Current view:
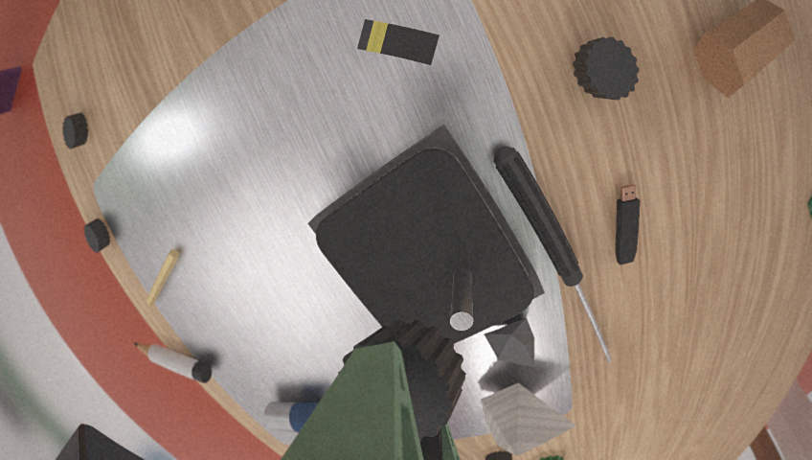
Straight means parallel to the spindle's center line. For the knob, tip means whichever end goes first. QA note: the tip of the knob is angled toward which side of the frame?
Right

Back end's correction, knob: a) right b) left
a

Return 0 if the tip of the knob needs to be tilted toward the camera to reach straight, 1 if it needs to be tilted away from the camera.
0

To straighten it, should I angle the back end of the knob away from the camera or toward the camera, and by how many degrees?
Away from the camera, 18 degrees

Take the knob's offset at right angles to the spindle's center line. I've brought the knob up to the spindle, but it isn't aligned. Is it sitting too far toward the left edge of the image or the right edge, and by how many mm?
The left edge, 11.8 mm

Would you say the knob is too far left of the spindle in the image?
Yes

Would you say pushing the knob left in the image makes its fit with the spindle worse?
Yes

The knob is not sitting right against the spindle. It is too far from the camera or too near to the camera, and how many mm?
Too near to the camera, by 5.5 mm.

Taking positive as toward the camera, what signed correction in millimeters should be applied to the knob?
-5.5 mm

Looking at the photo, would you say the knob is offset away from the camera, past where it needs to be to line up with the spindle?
No
